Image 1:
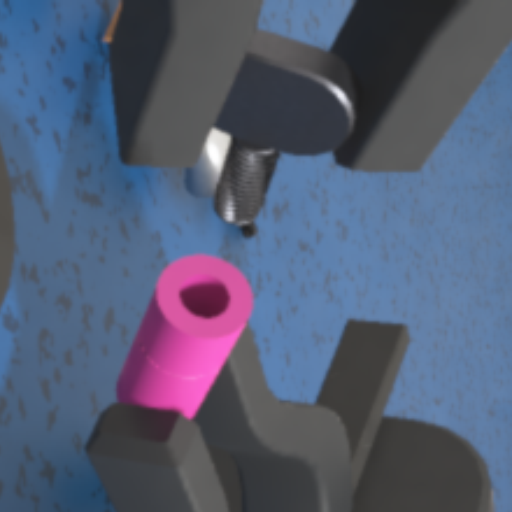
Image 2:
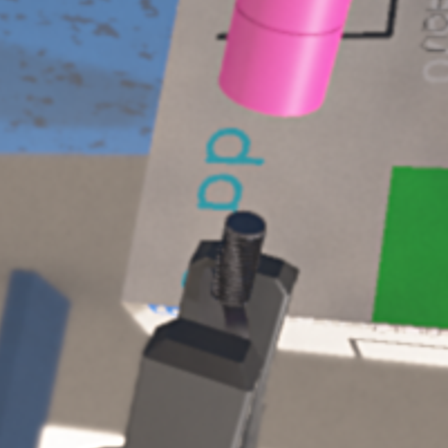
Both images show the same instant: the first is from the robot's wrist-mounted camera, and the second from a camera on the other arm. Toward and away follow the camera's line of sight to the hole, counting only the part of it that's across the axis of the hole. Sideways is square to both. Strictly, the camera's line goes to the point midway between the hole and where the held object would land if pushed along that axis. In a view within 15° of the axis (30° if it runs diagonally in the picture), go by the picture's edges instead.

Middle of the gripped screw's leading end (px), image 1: (236, 205)

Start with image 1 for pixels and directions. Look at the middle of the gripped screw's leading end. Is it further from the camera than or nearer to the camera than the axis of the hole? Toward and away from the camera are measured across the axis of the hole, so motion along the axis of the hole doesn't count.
Nearer

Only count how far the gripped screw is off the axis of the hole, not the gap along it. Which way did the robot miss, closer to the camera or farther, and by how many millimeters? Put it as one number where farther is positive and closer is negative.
-1.5 mm
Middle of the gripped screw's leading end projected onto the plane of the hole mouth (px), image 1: (191, 302)
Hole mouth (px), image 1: (204, 296)

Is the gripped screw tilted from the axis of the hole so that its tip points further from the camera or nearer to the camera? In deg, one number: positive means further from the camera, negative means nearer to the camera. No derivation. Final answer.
3.0

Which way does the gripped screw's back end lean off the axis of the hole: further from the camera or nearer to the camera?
Nearer
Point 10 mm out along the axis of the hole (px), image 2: (251, 167)
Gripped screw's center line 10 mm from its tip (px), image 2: (232, 285)

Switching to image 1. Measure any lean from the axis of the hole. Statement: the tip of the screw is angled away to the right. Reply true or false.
true

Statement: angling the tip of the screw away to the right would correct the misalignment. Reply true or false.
false
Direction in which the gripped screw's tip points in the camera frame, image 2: [0.03, -0.73, -0.69]
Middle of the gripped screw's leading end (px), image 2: (246, 222)
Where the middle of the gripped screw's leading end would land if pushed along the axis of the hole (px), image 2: (281, 83)
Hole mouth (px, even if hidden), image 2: (270, 88)
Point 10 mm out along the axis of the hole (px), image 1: (229, 246)

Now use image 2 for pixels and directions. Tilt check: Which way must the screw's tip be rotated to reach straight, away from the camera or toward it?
The tip must be rotated 5.6° away from the camera.
